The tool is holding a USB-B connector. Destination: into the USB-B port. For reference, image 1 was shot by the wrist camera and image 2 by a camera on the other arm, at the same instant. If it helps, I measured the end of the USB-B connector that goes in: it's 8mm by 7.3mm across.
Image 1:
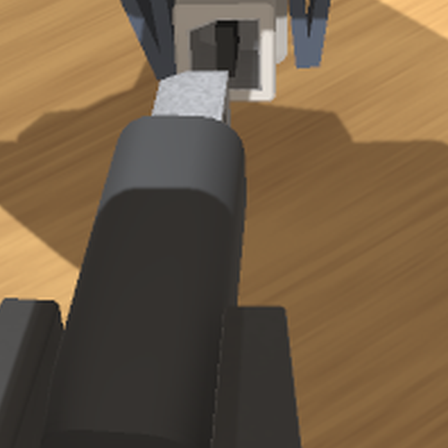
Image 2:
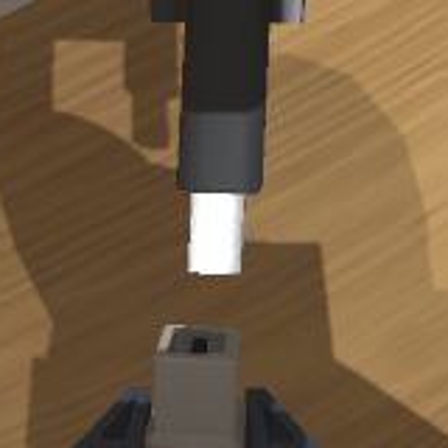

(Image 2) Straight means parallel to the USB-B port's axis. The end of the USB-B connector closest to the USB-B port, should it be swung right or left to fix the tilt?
It should be swung right.

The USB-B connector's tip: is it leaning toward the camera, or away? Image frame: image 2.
toward

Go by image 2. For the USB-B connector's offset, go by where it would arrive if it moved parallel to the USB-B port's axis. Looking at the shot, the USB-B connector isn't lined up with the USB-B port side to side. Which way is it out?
Right
